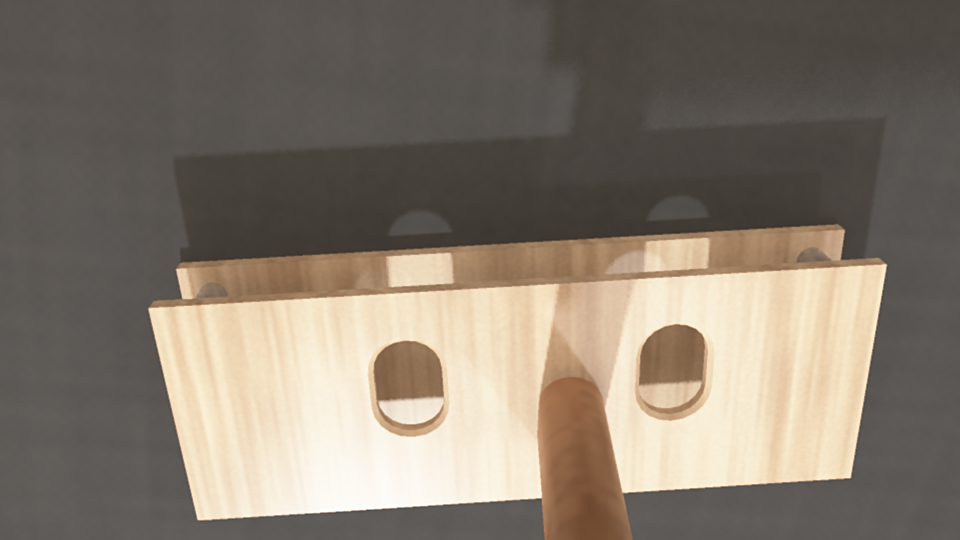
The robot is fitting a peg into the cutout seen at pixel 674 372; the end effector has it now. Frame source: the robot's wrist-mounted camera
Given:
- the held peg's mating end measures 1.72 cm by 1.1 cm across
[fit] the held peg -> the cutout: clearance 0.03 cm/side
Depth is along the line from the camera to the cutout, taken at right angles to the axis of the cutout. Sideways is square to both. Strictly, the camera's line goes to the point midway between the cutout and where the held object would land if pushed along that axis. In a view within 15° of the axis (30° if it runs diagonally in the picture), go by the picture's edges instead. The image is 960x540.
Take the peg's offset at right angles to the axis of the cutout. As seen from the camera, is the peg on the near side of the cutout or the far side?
far
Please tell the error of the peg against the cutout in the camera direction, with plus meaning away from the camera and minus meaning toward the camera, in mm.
+2 mm
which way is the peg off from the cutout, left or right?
left
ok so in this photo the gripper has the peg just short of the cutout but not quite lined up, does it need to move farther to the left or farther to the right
farther to the right
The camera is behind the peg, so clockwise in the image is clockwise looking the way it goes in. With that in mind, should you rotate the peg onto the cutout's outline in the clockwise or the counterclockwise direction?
Rotate it in the counterclockwise direction.
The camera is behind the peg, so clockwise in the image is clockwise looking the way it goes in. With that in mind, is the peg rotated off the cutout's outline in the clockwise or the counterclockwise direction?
It's rotated off in the clockwise direction.
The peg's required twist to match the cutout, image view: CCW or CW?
CCW
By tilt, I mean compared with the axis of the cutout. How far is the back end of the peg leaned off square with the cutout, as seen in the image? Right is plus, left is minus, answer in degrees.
-3°
